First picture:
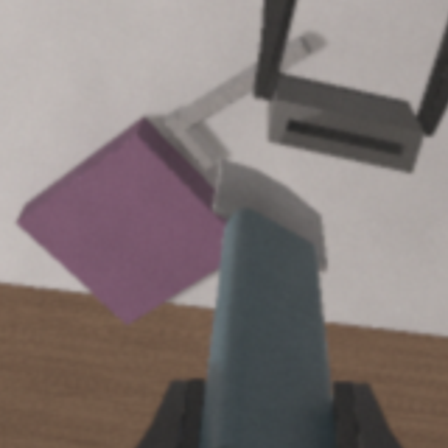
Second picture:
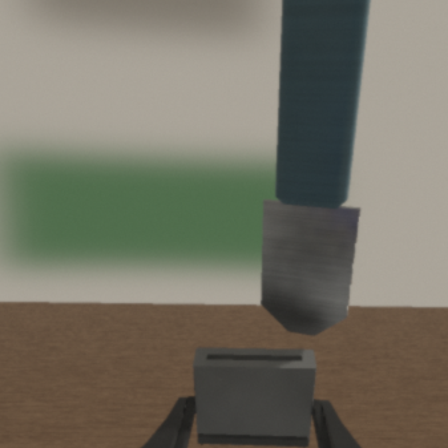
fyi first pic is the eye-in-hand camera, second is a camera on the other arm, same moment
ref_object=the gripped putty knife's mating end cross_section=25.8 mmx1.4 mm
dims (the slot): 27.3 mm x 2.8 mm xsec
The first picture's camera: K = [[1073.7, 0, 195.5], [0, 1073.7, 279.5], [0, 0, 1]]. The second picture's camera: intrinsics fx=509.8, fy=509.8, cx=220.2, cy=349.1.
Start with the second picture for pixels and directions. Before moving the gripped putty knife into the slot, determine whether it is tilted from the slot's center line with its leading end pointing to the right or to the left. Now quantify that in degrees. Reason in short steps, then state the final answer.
Leading end at [301, 333]
50 mm back along its center line: [313, 162]
If it were straight, that would be at [313, 162]
The difference has a component of 0.1 px to the right
At about 4.0 px/mm, that's 0.1 / 4.0 = 0.0 mm
Its rear end leans asin(0.0 / 50) = 0° that way
Final answer: 0°

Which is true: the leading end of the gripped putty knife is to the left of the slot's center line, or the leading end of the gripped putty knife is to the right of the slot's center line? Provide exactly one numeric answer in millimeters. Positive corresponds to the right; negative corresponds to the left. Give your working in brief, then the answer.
Leading end at [301, 333], slot at [254, 357]
Gap along the axis ≈ 0.7 mm
Pushed straight in, it lands at [301, 335]
Its miss has a component of 45.6 px to the right
Scale that way ≈ 3.4 px/mm
Offset = 45.6 / 3.4 = 13.4 mm
Final answer: 13.4

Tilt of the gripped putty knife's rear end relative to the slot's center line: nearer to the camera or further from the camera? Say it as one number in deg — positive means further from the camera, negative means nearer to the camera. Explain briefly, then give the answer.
If it were straight, the gripped putty knife would be seen about 60° from end-on
It's seen about 60° from end-on
Its rear end leans 60 - 60 = 0°
Final answer: 0

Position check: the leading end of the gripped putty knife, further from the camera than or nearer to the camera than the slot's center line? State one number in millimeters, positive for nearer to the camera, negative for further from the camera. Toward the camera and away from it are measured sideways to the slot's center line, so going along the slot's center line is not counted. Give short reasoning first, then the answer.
The second picture: leading end at [301, 333], slot at [254, 357]
The first picture: leading end at [270, 178], slot at [345, 137]
Let g be the gap along the axis, d the offset away from the second picture's camera, and s the offset to the right in the second picture
s ≈ 13.4 mm
In the second picture it looks 7.7 mm out along the axis: 0.84 g + 0.54 d - 0.03 s = 7.7
In the first picture it looks 5.3 mm out along the axis: 0.28 g + 0.83 d - 0.48 s = 5.3
Solving: g = 0.7 mm, d = 13.9 mm
Final answer: -13.9

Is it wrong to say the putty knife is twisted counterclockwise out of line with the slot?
Yes

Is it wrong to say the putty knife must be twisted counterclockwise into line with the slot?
No

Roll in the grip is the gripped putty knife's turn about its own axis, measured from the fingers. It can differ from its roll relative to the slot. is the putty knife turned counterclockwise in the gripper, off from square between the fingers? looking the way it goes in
no
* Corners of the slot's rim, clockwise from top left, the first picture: [288, 118], [405, 144], [401, 156], [285, 130]
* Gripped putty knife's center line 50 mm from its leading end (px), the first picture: [270, 259]
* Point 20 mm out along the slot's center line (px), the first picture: [350, 163]
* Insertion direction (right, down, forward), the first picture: [0.07, -0.40, 0.91]
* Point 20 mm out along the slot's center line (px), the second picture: [255, 294]
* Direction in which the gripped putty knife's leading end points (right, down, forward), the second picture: [0.02, 0.84, 0.54]
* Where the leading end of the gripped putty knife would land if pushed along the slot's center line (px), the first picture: [270, 177]
